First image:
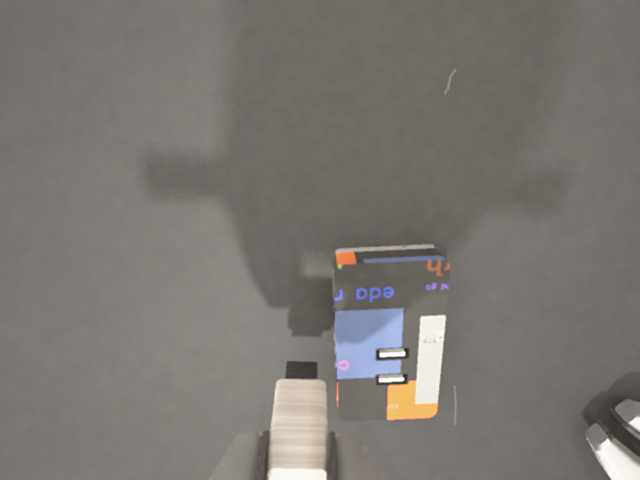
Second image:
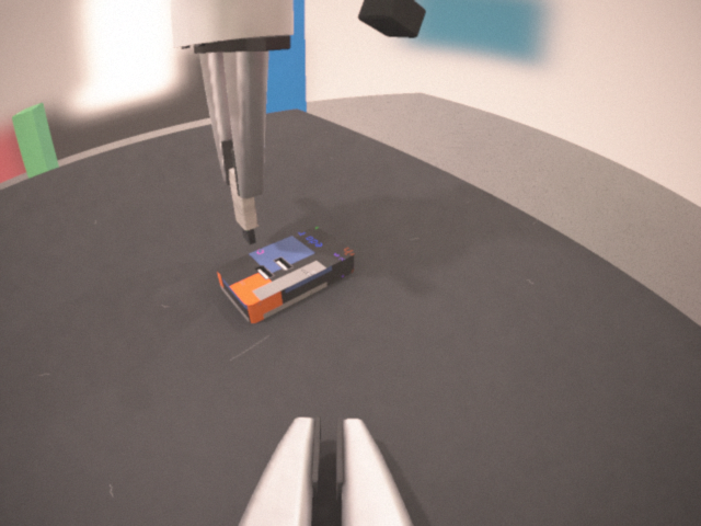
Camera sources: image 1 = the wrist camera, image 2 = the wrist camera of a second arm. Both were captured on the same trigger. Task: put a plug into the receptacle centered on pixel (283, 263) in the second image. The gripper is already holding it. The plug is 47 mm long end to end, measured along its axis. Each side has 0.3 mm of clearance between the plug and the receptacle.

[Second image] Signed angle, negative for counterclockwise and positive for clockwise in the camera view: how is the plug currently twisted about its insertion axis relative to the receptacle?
5.1°
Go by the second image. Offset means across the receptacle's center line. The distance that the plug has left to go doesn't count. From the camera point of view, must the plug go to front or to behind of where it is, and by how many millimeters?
To front, 30.5 mm
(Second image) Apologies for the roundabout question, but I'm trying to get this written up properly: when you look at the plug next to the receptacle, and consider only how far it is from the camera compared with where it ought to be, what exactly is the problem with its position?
It's too far from the camera
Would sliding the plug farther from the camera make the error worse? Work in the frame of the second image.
Yes
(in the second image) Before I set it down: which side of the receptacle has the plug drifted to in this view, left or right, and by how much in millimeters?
Left, 18.2 millimeters
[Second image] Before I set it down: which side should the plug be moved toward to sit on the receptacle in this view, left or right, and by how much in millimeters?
Right, 18.2 millimeters
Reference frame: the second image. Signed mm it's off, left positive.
18.2 mm
